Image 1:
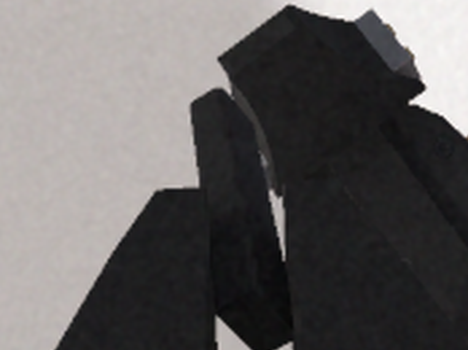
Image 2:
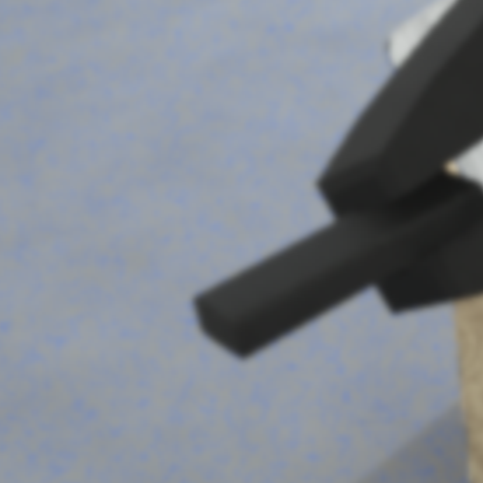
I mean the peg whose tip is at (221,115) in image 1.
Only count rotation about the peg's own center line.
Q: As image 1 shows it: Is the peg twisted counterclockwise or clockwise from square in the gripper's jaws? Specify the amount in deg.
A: 29° counterclockwise
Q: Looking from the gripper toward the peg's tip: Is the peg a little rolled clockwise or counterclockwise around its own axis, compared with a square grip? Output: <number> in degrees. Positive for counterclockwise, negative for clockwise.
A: +29
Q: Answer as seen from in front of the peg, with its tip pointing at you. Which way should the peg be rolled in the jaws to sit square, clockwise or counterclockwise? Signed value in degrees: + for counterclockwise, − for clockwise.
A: +29
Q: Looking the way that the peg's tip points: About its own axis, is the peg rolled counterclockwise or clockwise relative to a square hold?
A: Counterclockwise
